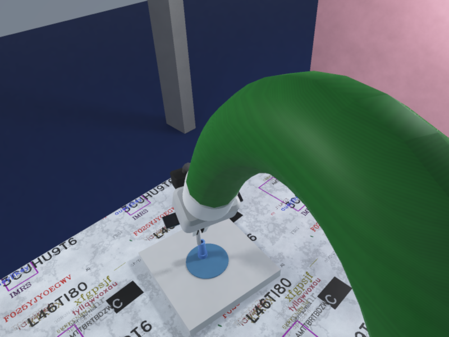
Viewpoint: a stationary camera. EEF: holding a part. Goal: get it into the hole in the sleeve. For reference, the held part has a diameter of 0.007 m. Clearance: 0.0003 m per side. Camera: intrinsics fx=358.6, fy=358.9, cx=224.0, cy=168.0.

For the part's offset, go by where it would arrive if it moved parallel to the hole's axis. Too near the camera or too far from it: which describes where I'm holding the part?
Too near the camera.
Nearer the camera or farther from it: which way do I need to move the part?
Farther from it.
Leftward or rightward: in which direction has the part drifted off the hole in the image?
Leftward
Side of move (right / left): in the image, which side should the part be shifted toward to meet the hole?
Right
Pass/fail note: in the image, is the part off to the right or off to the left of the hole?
Off to the left
